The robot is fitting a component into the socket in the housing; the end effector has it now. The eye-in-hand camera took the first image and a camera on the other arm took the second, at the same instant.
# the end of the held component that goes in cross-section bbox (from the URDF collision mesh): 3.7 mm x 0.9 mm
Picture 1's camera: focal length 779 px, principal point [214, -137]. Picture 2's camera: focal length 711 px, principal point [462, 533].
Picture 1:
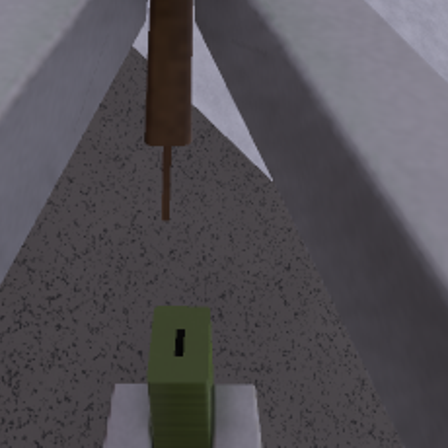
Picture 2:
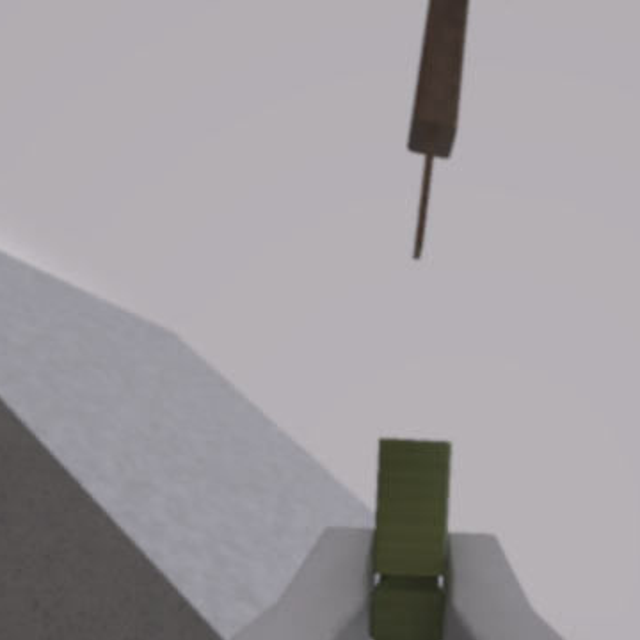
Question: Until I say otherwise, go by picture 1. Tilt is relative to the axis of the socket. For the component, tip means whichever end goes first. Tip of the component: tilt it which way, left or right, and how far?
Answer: 4.2° to the right
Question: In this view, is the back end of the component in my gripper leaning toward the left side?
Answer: No
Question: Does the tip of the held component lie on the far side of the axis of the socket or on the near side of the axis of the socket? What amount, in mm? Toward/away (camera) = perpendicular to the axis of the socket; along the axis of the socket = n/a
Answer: Far side, 1.5 mm
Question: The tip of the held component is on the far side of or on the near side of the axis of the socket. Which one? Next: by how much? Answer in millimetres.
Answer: Far side, 1.5 mm
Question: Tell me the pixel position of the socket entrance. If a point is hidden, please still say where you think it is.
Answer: [179, 342]
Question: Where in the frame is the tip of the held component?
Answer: [165, 209]
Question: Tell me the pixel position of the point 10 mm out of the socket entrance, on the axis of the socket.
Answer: [176, 292]
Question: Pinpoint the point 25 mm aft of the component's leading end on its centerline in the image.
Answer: [169, 49]
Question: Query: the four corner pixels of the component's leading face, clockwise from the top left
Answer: [162, 198], [169, 198], [169, 221], [162, 221]
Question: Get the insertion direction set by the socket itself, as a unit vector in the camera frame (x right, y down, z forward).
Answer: [0.03, 0.92, 0.40]
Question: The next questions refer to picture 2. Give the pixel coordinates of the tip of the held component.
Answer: [417, 254]
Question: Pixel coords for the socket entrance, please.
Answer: [415, 446]
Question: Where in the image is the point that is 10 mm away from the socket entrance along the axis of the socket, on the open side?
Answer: [419, 362]
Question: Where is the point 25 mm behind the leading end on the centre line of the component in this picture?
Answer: [441, 52]
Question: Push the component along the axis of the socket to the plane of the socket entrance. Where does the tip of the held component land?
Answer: [408, 447]
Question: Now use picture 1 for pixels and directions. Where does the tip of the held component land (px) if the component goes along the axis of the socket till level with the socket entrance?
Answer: [174, 332]
